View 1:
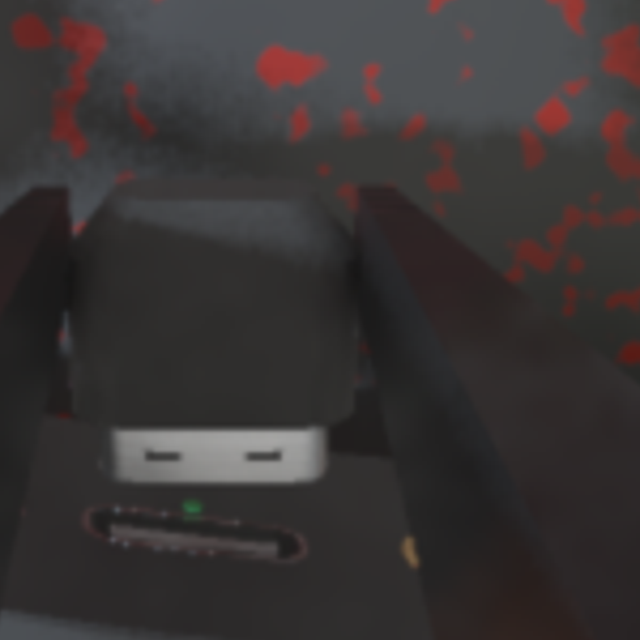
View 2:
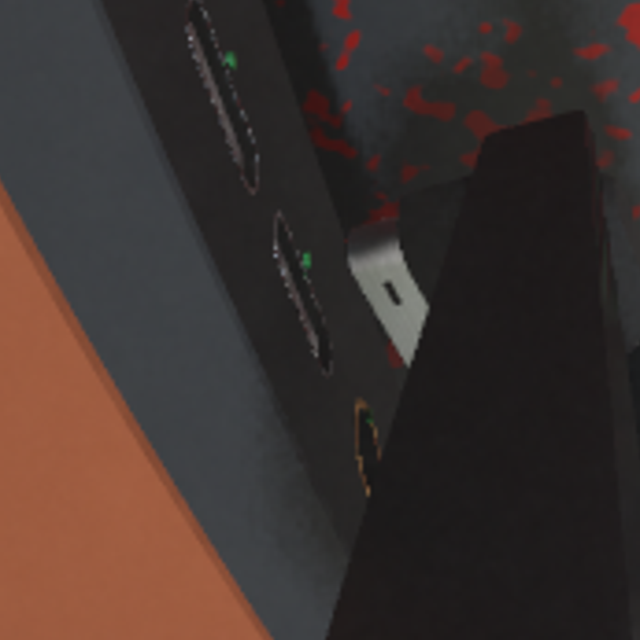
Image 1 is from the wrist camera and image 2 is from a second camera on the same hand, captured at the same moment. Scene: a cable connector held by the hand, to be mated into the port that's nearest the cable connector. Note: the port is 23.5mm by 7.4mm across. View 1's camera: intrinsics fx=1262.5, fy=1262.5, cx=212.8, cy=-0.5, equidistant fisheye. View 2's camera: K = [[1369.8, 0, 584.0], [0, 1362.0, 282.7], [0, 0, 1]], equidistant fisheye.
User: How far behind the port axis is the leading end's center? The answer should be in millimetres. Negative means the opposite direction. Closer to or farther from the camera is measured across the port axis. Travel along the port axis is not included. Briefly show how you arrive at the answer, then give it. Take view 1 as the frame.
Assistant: View 1: leading end at (213, 467), port at (195, 534)
View 2: leading end at (386, 308), port at (303, 297)
Let g be the gap along the axis, d the offset away from view 1's camera, and s the offset to the right in view 1
s ≈ 0.5 mm
In view 1 it looks 7.3 mm out along the axis: 0.89 g + 0.46 d = 7.3
In view 2 it looks 2.9 mm across the axis (down is positive): -0.6 d + 0.8 s = 2.9
Solving: g = 10.4 mm, d = -4.2 mm
=> -4.2

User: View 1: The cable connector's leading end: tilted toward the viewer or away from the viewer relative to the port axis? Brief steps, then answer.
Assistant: If it were straight, the cable connector would be seen about 66° from end-on
It's seen about 60° from end-on
Its back end leans 66 - 60 = 6° toward the viewer, so its leading end points away from the viewer
=> away

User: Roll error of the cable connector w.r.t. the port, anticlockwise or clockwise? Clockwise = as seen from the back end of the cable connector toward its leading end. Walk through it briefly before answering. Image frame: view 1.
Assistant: Across its leading end, its midline runs from (102, 465) to (324, 465)
Matched to the port, that would run from (101, 468) to (324, 463)
So it's rolled about 3° clockwise
=> clockwise
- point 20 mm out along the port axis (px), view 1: (226, 367)
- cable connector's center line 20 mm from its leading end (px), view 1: (213, 290)
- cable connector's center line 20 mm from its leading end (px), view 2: (549, 270)
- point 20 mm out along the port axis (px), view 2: (467, 270)
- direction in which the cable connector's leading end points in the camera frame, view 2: [-0.95, 0.22, 0.21]
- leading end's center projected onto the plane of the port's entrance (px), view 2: (302, 322)
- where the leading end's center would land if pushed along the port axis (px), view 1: (197, 551)
